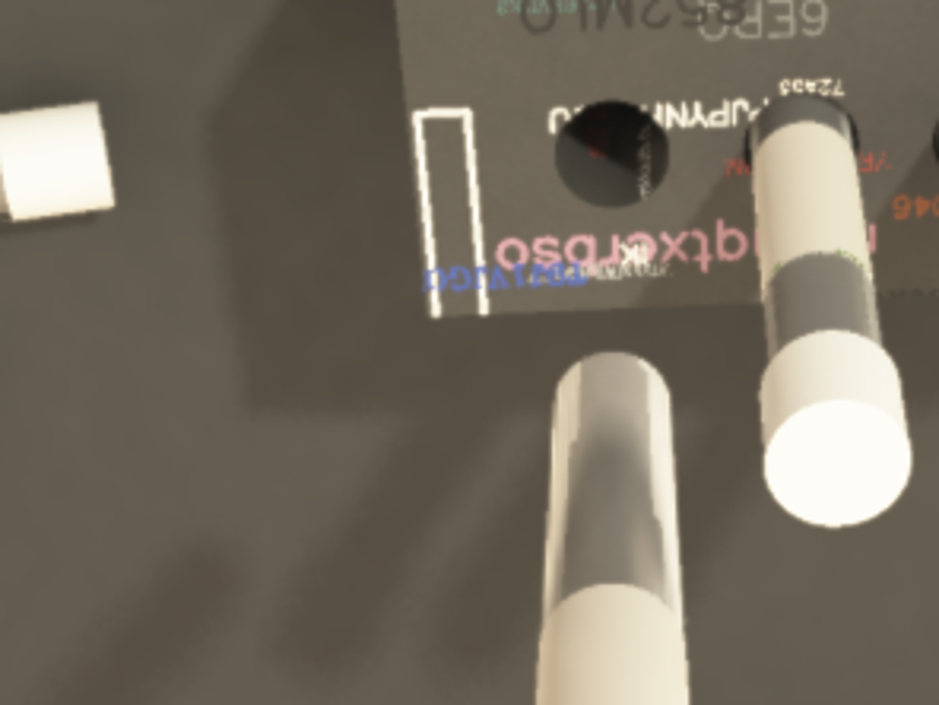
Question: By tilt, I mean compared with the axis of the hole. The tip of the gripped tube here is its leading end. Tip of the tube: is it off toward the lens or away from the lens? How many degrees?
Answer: Away from the lens, 11.7°
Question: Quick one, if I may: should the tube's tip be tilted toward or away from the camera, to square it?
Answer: Toward
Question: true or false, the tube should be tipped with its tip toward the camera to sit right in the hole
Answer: true
